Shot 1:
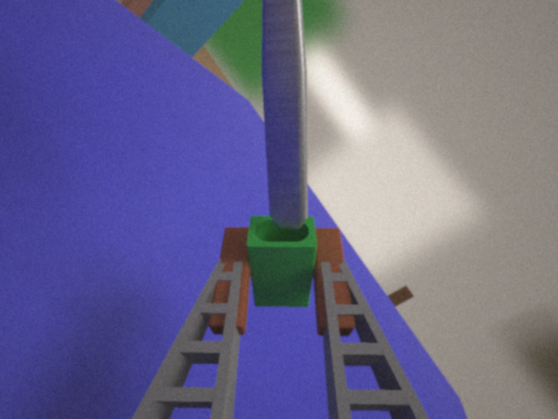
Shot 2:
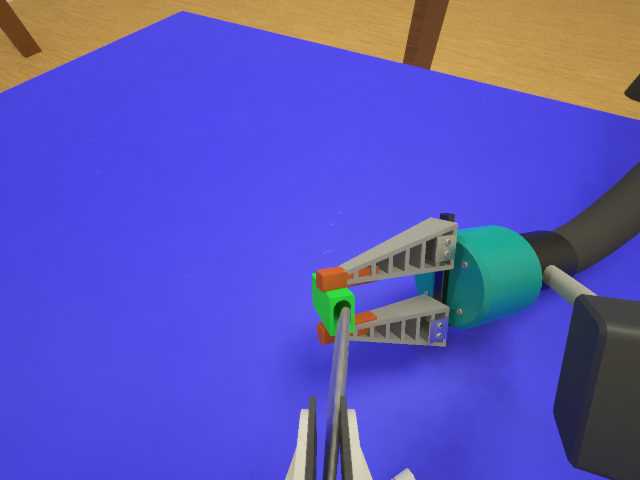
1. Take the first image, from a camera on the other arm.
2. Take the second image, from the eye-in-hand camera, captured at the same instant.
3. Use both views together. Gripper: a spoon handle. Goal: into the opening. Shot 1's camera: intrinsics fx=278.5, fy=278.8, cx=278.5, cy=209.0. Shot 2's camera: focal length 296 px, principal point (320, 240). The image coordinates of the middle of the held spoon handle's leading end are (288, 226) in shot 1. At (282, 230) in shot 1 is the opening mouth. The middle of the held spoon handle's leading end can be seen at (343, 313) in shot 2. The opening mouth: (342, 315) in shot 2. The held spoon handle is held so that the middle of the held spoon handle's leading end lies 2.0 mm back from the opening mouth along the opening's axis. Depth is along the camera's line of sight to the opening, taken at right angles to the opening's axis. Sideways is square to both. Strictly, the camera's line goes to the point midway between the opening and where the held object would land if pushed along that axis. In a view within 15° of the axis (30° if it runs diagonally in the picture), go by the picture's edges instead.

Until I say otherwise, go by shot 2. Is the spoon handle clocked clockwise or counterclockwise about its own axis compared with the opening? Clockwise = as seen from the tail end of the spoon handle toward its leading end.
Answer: Clockwise
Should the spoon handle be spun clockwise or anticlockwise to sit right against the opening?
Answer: anticlockwise
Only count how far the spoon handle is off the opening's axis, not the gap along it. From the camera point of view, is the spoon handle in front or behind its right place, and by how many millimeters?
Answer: In front, 1.9 mm
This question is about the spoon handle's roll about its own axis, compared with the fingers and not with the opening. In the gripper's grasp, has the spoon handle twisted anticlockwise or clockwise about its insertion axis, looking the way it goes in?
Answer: Clockwise
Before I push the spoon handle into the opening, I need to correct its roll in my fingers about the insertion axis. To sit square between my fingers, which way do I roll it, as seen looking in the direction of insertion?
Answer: Counterclockwise
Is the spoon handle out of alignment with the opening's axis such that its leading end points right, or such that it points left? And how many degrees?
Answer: 21° right
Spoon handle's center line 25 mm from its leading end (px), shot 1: (286, 154)
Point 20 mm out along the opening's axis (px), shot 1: (282, 185)
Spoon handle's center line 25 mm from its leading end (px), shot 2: (341, 341)
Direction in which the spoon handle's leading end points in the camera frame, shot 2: [0.12, -0.29, 0.95]
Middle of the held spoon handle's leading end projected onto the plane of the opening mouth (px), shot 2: (342, 312)
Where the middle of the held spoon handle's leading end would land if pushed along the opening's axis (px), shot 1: (288, 230)
